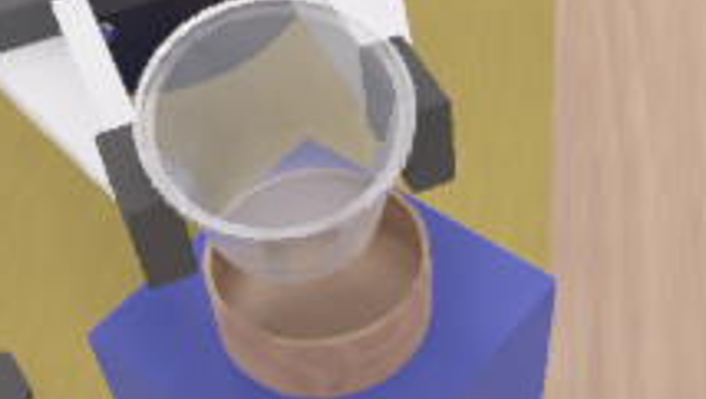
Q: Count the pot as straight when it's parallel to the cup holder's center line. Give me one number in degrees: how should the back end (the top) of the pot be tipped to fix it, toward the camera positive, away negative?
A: -14.9°
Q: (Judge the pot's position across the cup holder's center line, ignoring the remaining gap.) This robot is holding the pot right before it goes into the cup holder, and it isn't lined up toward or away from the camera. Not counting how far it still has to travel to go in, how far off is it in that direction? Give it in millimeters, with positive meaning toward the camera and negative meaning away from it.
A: -3.2 mm
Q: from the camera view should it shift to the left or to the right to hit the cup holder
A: to the right
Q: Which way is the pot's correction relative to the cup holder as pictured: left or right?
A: Right
